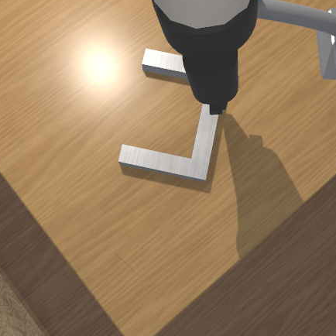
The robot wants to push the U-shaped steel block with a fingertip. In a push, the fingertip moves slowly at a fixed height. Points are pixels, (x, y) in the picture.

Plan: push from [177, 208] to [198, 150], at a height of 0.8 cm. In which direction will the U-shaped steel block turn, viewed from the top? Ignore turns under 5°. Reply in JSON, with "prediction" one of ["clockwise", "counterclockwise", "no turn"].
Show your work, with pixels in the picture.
In the picture, it goes mostly up.
The center of mass is at [185, 116].
The push's line passes right of the center of mass.
Pushing up, right of the center of mass, turns it counterclockwise.
Answer: {"prediction": "counterclockwise"}
